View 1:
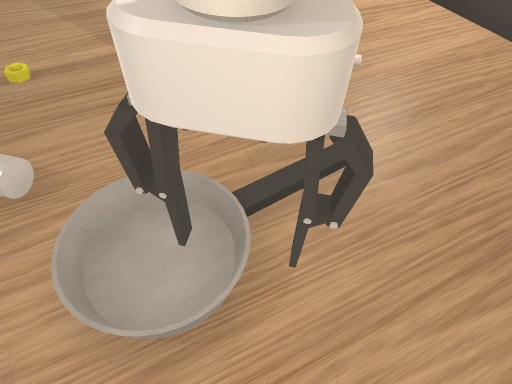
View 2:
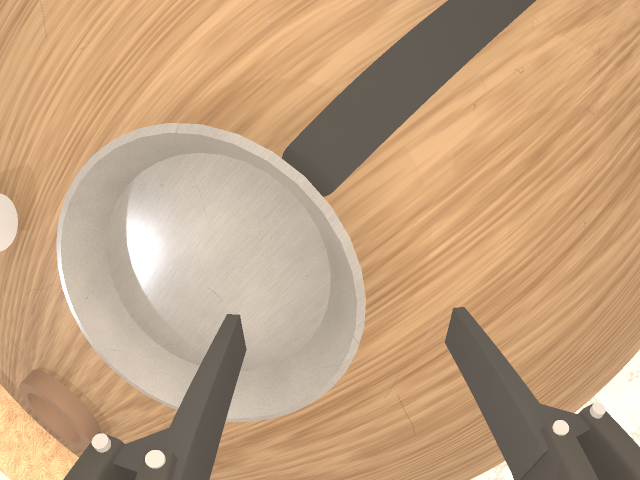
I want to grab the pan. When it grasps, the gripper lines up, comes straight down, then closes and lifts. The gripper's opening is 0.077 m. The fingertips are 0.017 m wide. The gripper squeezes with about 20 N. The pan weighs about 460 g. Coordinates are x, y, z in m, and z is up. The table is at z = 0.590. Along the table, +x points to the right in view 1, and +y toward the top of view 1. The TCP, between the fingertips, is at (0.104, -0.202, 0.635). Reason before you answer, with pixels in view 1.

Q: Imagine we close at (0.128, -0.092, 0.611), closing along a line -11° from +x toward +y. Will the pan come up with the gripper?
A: Open fingertips: (229, 158) and (305, 171)
Their height above the table: 0.021 m
Way in: a finger hits the pan at (310, 172).
Answer: No
